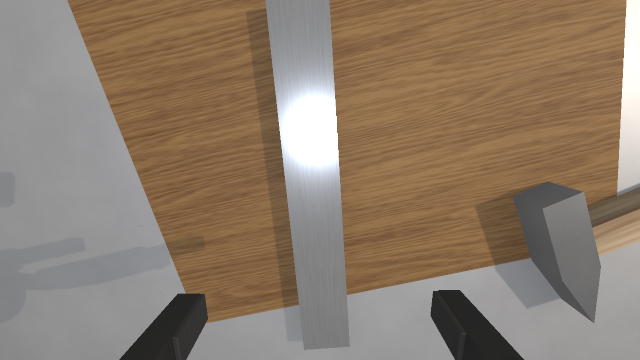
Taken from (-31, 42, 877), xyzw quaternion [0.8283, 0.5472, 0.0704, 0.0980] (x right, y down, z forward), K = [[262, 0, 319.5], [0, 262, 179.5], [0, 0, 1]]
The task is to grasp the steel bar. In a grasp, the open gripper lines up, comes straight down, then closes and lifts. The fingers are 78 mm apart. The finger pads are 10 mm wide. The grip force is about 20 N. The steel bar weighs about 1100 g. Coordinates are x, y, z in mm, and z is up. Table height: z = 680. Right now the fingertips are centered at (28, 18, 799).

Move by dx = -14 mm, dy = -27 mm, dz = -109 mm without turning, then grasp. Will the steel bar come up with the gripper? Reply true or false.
false

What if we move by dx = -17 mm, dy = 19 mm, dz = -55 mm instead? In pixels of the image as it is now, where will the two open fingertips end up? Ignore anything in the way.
(265, 195) and (412, 193)

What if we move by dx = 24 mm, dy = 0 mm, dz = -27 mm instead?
(255, 306) and (422, 303)
